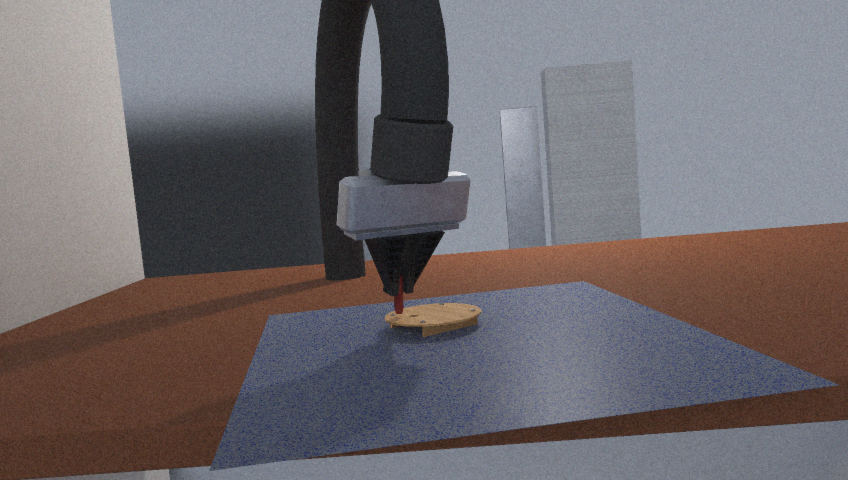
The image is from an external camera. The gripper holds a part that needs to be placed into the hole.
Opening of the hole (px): [413, 315]
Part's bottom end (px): [399, 313]
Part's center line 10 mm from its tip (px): [398, 303]
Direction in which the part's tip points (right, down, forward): [0.03, 0.99, 0.12]
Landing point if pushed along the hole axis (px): [399, 316]
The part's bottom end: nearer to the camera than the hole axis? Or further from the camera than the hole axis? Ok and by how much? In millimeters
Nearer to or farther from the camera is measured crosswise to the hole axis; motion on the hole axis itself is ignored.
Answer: Unclear from this view: probably between 13.0 mm nearer and 7.0 mm further. I'd look again from closer, or from another side.
